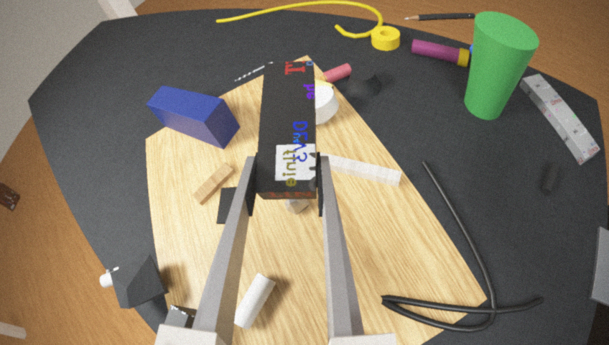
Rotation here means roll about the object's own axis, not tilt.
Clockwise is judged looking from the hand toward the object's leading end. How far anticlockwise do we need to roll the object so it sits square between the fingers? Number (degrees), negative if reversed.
-5
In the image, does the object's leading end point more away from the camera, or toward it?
away
